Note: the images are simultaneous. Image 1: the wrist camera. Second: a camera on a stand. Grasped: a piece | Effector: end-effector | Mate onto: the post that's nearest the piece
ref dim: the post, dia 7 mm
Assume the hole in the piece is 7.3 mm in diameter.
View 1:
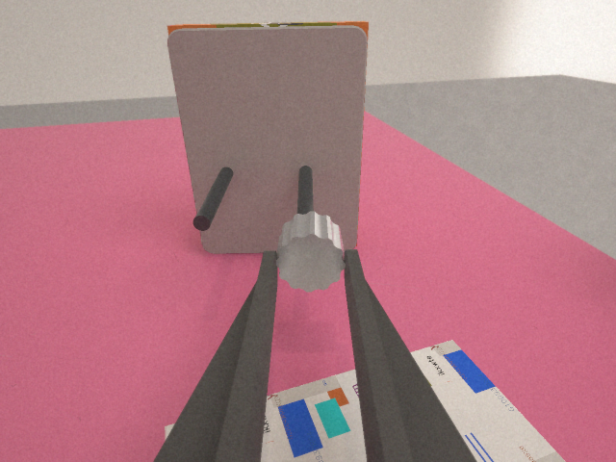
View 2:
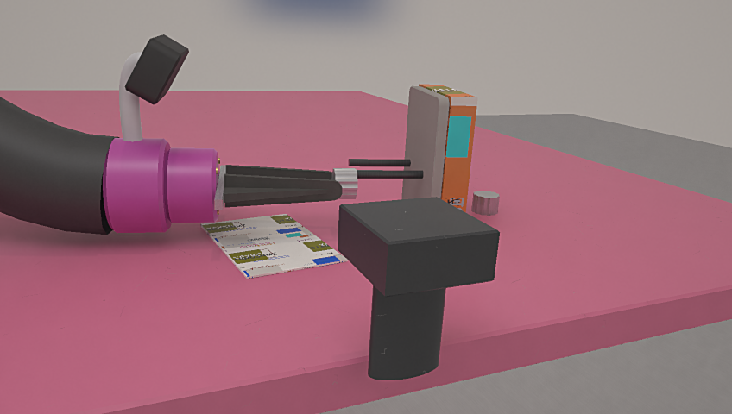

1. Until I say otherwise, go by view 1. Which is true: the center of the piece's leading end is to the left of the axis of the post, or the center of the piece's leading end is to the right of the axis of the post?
right

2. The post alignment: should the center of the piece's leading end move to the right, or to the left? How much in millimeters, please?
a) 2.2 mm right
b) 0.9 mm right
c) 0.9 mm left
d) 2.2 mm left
d

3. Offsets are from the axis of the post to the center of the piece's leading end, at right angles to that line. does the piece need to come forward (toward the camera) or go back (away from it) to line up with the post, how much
forward, 7.5 mm

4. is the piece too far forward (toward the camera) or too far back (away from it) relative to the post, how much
too far back, 7.5 mm
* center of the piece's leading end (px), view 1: [310, 239]
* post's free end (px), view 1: [305, 221]
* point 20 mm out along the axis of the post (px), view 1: [305, 247]
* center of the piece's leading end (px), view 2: [355, 183]
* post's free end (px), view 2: [356, 174]
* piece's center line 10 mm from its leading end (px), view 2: [343, 183]
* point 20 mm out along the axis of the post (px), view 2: [332, 174]
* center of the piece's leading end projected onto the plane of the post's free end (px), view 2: [356, 183]
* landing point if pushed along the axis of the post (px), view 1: [310, 237]
